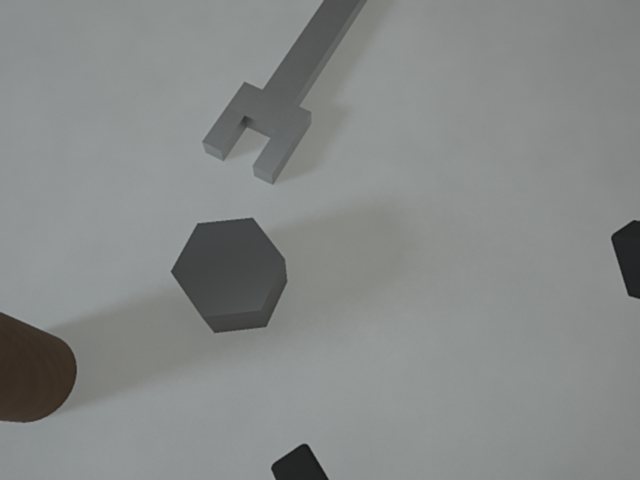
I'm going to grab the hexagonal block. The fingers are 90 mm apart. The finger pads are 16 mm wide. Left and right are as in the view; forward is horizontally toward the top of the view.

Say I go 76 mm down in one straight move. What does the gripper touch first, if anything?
Nothing
